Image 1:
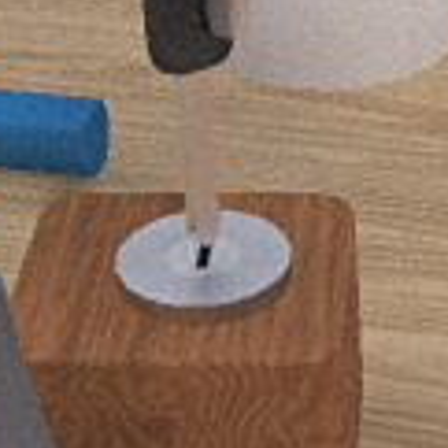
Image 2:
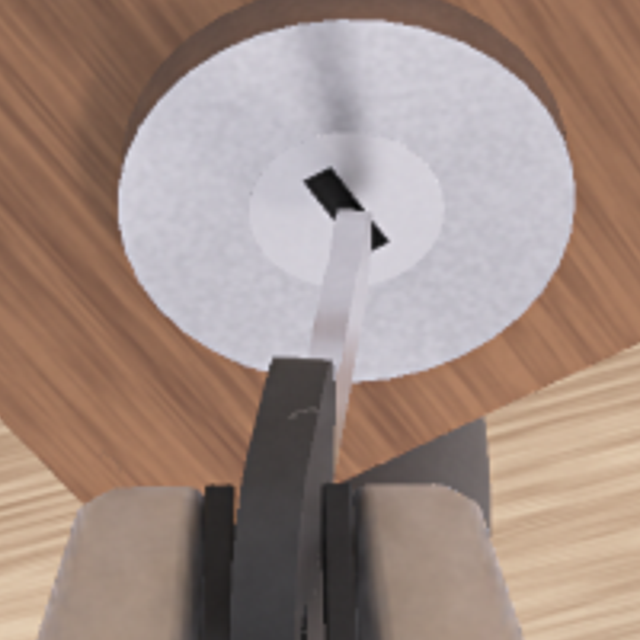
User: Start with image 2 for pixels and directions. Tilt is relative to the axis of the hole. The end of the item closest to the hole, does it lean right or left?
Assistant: It leans right.
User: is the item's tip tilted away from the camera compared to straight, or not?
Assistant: yes
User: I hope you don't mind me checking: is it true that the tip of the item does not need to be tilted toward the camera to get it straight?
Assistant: No
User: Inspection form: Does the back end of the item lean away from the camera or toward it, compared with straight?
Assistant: The back end leans 12° toward the camera.
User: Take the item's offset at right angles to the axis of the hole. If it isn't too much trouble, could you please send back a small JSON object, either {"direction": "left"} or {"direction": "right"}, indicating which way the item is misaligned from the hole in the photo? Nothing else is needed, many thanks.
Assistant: {"direction": "right"}
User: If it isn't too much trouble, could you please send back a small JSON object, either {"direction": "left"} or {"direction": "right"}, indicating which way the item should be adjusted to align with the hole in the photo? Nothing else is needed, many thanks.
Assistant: {"direction": "left"}
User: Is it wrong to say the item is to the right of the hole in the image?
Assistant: No
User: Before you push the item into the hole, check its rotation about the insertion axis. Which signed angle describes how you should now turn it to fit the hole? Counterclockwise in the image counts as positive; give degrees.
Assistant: +32°
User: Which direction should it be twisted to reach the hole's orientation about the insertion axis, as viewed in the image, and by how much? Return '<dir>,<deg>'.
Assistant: counterclockwise,32
